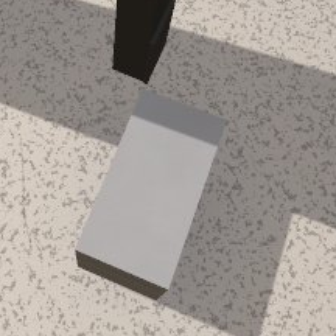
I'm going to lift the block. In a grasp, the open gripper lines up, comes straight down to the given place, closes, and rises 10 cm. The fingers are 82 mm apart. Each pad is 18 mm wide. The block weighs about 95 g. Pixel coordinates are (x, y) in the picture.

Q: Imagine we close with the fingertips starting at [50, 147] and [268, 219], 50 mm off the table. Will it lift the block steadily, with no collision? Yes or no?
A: No
